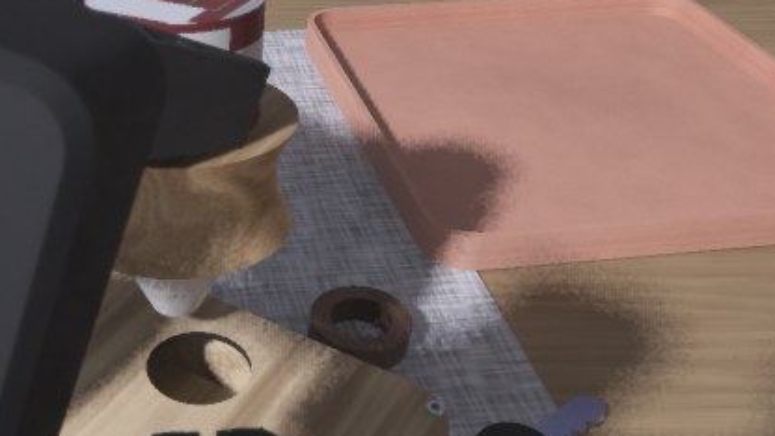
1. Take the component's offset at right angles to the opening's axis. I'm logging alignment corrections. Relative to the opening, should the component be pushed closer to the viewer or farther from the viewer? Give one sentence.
It should be pushed closer to the viewer.
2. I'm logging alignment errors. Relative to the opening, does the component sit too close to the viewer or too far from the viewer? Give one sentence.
It sits too far from the viewer.
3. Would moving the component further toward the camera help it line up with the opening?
Yes
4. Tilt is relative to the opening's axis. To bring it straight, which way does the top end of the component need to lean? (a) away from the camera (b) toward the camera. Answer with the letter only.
b
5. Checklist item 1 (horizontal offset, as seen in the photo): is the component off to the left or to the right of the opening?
Left
